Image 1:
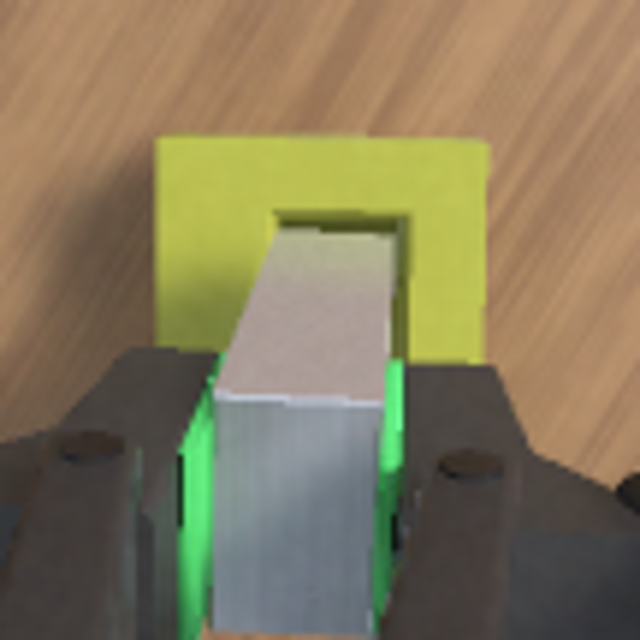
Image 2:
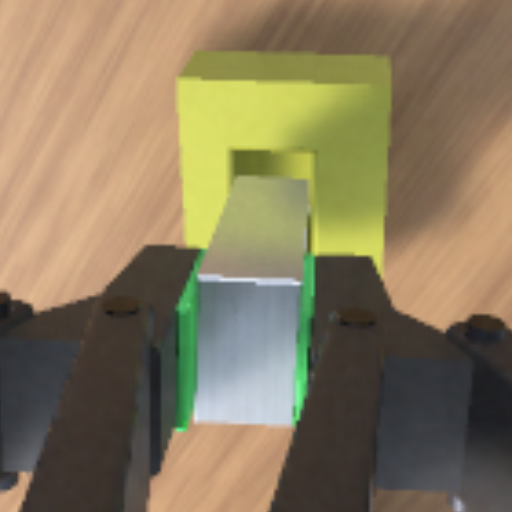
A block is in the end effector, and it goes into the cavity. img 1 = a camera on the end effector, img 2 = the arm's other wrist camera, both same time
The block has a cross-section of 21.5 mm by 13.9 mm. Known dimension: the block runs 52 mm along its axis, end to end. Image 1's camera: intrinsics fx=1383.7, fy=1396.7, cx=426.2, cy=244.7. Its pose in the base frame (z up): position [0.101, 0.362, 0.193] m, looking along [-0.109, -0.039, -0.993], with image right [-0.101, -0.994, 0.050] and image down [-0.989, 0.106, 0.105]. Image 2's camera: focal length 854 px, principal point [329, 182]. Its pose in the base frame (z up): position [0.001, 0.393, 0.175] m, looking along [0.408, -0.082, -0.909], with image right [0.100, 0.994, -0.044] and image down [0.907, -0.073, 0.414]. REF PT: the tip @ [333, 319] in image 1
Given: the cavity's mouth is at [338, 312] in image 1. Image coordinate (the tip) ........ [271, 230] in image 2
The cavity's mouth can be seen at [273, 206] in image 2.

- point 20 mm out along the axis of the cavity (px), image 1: [336, 340]
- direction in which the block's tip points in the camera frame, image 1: [0.00, -0.26, 0.96]
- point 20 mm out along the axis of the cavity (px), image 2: [262, 254]
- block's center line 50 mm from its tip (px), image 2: [248, 346]
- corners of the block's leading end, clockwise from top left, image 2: [236, 174], [309, 178], [304, 284], [233, 280]
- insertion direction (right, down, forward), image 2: [0.04, -0.41, 0.91]
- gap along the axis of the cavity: 9 mm
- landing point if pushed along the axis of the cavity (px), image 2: [276, 209]
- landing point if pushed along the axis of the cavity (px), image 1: [334, 307]
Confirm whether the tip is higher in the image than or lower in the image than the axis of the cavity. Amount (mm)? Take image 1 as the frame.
higher, 1 mm
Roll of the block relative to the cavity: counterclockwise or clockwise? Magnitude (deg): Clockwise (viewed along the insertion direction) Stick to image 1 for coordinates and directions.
clockwise, 2 degrees
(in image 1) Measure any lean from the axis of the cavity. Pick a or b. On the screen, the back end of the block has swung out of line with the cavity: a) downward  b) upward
a
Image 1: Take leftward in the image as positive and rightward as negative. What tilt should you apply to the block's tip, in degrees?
3°
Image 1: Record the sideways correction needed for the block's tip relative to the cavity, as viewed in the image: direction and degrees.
Left, 3°
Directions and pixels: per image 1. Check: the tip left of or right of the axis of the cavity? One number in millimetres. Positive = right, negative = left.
-1
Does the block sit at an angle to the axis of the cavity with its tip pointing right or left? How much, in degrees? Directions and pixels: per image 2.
left, 1 degree
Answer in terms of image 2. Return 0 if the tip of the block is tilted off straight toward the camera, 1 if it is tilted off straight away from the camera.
1
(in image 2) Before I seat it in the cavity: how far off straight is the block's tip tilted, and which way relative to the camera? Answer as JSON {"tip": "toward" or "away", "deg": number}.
{"tip": "away", "deg": 10}
